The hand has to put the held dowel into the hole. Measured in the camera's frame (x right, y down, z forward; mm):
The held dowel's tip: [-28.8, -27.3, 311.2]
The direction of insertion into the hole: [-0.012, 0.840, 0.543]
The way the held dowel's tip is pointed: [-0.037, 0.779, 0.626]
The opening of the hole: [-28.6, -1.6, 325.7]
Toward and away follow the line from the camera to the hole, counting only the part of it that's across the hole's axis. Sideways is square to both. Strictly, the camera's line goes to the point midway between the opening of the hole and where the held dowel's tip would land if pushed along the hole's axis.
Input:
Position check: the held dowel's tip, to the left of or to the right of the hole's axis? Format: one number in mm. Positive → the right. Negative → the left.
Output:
-0.4

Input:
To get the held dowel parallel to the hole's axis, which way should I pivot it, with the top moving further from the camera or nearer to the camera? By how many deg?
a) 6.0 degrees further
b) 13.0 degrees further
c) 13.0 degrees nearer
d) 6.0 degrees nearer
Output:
a

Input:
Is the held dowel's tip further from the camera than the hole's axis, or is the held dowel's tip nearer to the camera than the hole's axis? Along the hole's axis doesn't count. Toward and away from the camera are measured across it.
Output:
Further

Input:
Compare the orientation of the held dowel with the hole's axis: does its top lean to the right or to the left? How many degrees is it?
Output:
0.9 degrees right
